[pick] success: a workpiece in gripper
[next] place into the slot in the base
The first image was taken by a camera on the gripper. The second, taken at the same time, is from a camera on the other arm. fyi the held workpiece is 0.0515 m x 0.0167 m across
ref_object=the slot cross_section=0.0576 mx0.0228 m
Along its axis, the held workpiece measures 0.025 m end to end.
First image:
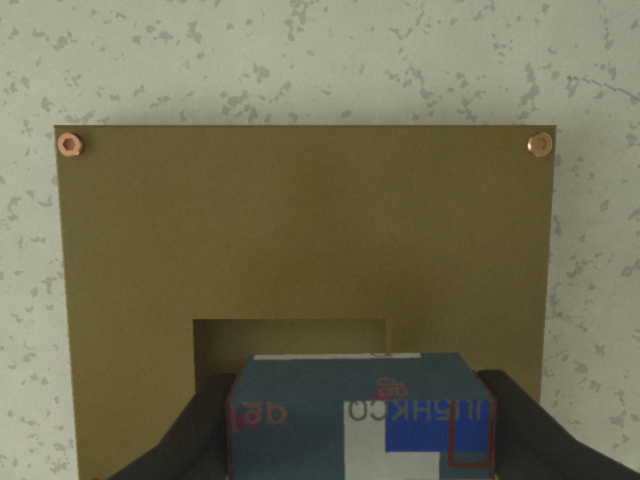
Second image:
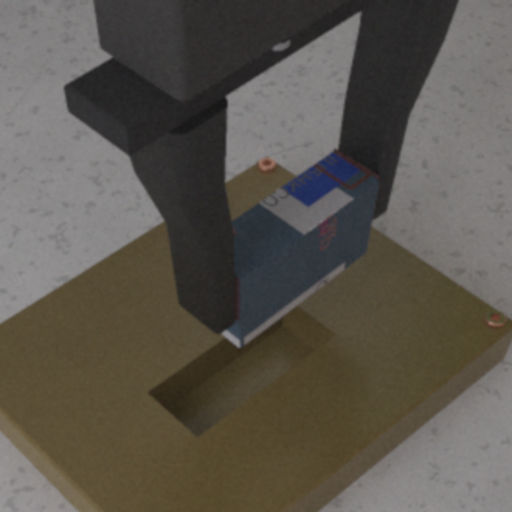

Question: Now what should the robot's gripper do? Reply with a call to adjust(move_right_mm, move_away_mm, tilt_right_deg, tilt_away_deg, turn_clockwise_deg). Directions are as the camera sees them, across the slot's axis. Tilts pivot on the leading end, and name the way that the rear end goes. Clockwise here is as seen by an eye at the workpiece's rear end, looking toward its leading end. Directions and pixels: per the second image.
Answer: adjust(-11.1, -11.7, 0, 1, 1)
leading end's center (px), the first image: (353, 385)
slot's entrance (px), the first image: (292, 356)
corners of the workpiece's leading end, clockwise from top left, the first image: (248, 354), (458, 352), (456, 416), (251, 418)
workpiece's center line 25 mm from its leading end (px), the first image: (360, 441)
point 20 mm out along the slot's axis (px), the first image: (288, 385)
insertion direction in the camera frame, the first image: [-0.01, -0.13, 0.99]
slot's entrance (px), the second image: (243, 363)
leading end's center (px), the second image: (284, 284)
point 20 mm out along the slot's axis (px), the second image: (243, 314)
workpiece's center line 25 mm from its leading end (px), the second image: (289, 212)
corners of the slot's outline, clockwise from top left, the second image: (146, 392), (284, 295), (336, 334), (197, 437)
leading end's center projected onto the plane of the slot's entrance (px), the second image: (280, 335)
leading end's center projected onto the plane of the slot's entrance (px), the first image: (348, 355)
